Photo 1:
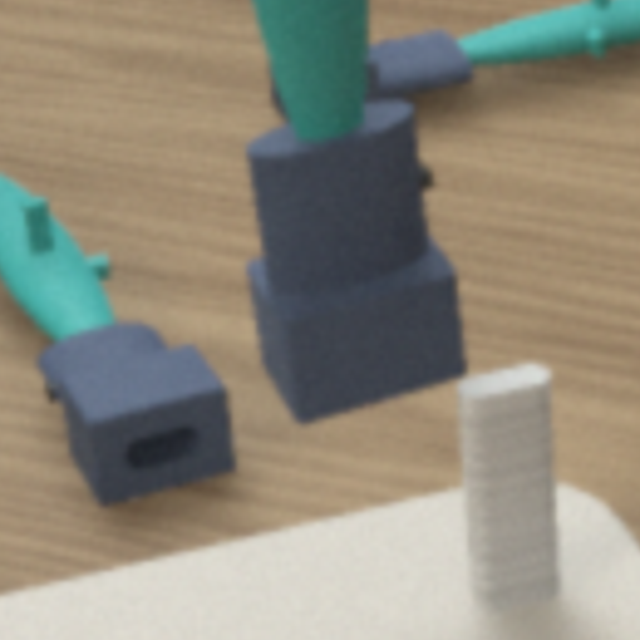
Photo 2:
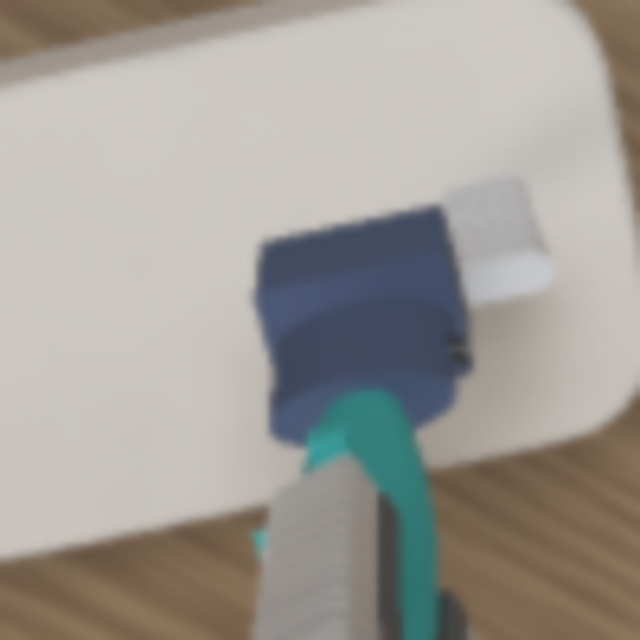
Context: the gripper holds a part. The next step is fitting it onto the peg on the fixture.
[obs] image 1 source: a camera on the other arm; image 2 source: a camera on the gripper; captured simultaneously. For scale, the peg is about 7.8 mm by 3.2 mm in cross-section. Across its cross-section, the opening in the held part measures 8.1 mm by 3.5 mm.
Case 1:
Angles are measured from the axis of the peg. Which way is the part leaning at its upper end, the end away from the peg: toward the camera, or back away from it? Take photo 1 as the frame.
Toward the camera

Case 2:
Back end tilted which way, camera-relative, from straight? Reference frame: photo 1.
Toward the camera.

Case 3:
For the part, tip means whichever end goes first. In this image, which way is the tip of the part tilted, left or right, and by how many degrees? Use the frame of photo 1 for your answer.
Right, 2 degrees

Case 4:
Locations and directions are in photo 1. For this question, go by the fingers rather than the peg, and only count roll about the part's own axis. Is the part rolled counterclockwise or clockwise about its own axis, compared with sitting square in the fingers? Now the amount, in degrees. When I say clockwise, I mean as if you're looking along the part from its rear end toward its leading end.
18° clockwise
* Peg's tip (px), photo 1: (503, 380)
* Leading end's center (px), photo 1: (364, 371)
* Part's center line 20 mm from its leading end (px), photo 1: (334, 159)
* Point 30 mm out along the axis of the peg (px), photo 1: (482, 39)
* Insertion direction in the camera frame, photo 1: [0.10, 0.88, 0.46]
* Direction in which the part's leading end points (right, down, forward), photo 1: [0.14, 0.84, 0.53]
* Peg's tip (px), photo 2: (505, 278)
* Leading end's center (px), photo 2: (364, 279)
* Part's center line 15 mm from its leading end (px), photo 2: (363, 362)
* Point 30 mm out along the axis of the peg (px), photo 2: (546, 422)
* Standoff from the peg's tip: 1.9 mm
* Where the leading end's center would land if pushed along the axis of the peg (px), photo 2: (363, 271)
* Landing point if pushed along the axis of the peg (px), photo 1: (366, 391)
